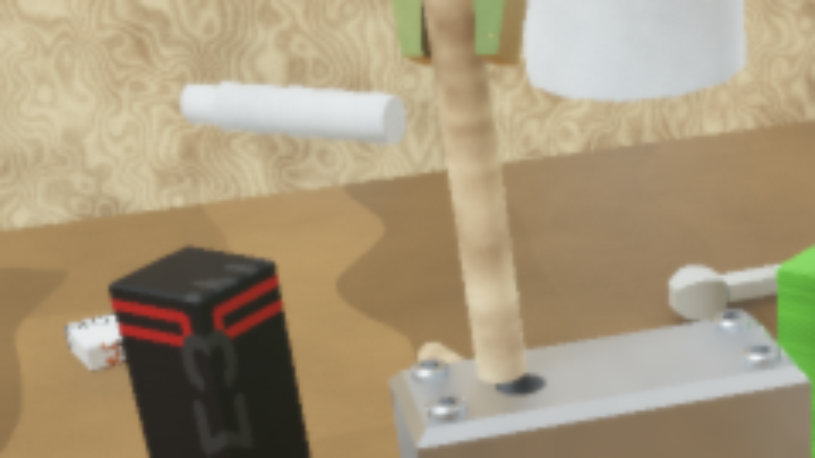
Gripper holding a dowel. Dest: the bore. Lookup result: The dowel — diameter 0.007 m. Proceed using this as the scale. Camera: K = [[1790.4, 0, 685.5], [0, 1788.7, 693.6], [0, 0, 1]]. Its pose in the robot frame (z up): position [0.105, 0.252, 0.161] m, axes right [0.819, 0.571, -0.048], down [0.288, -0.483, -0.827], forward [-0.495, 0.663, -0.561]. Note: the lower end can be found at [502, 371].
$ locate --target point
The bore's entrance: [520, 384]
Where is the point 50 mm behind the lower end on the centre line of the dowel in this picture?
[452, 10]

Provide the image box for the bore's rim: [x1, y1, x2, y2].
[494, 373, 546, 395]

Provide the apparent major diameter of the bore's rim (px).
51 px

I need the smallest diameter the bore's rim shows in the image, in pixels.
21 px

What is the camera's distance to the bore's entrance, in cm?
25.6 cm

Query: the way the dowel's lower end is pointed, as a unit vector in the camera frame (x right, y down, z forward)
[0.06, 0.80, 0.60]

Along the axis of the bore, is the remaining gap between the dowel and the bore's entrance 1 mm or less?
Yes

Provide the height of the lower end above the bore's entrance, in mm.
0.3 mm

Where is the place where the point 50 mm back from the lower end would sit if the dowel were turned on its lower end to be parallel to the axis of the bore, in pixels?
[460, 5]

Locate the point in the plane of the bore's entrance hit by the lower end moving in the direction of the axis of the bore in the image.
[502, 373]

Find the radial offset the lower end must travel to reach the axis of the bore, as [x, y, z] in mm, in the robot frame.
[4.7, -1.7, 0.0]

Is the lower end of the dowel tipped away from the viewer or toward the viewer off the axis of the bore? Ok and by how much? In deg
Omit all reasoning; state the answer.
Away, 3 deg

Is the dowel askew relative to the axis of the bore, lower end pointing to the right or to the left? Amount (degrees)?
Right, 1 deg

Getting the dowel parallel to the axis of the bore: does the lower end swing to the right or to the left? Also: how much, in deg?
Left, 1 deg

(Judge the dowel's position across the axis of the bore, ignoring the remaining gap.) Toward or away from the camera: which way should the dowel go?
Toward the camera

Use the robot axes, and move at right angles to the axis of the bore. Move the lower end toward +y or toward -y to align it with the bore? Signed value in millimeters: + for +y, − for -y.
-1.7

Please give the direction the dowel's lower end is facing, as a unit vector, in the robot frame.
[-0.01, 0.05, -1.00]

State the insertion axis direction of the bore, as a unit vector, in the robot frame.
[0.00, 0.00, -1.00]
